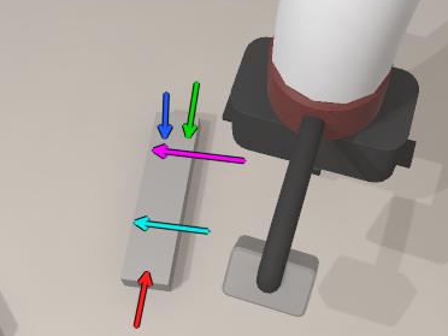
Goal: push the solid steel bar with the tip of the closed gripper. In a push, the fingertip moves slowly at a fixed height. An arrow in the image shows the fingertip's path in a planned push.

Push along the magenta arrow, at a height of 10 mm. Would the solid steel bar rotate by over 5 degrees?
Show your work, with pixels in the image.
The push goes from (243, 160) to (155, 150).
In the image, it goes mostly left.
The center of mass is at (163, 198).
The push's line passes above the center of mass.
Pushing left, above the center of mass, turns it counterclockwise.
Answer: Yes
